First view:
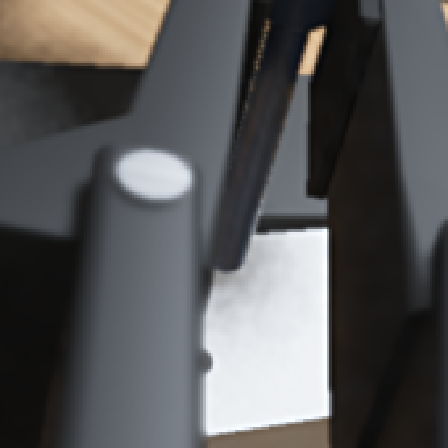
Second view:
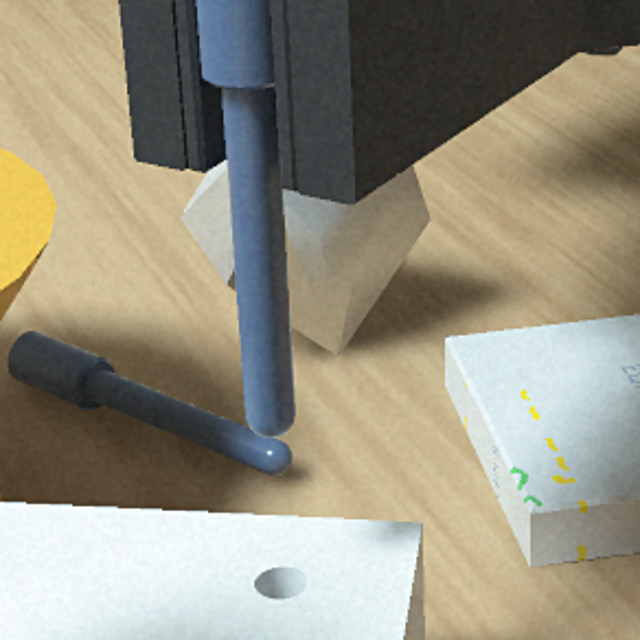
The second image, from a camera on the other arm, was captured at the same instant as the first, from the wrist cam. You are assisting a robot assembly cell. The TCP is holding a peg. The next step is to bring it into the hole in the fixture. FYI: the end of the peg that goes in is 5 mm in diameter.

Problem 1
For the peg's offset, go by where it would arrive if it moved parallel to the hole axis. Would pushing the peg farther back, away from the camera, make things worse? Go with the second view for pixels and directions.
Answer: Yes
